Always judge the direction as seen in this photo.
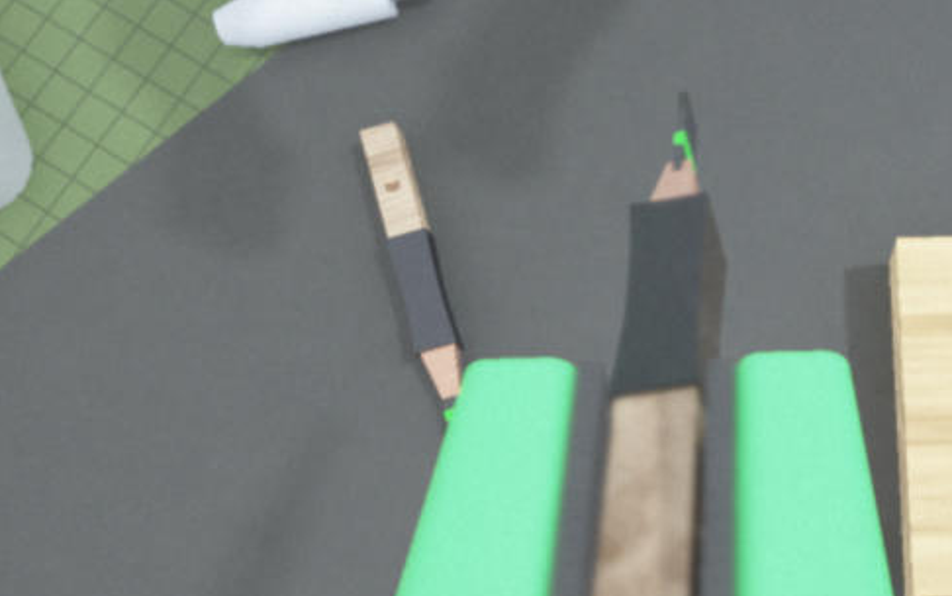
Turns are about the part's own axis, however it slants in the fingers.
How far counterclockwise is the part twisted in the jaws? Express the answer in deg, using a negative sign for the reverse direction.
10
